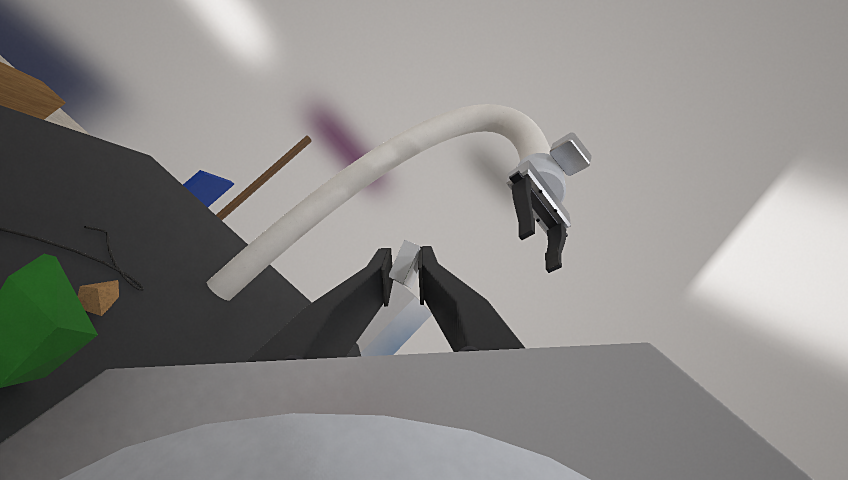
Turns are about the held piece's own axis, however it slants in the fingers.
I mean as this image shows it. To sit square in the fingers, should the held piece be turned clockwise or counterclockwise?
Counterclockwise
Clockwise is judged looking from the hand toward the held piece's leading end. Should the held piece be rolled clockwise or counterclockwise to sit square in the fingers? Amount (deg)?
26° counterclockwise
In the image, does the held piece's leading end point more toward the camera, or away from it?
Away
